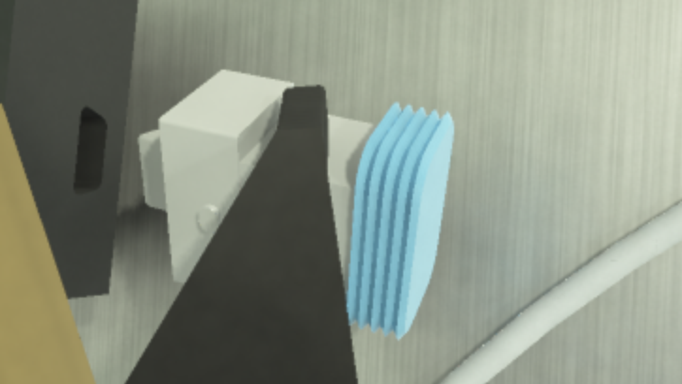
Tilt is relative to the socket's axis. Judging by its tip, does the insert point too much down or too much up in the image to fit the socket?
up
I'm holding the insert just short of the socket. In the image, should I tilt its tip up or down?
Down
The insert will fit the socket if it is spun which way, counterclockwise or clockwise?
clockwise
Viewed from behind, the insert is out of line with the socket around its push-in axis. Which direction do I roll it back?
Clockwise
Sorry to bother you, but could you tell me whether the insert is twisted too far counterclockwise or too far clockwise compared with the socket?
Counterclockwise
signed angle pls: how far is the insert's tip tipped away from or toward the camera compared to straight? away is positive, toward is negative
-3°
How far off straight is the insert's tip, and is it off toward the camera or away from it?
3°, toward the camera
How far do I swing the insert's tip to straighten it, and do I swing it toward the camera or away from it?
3°, away from the camera
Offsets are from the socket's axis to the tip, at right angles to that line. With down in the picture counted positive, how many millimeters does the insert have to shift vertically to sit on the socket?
-1.3 mm
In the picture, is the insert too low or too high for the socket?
It's too low in the picture.
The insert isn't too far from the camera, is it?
No, it isn't.
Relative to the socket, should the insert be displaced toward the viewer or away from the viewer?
Away from the viewer
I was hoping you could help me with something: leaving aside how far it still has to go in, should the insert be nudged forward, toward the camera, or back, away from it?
back
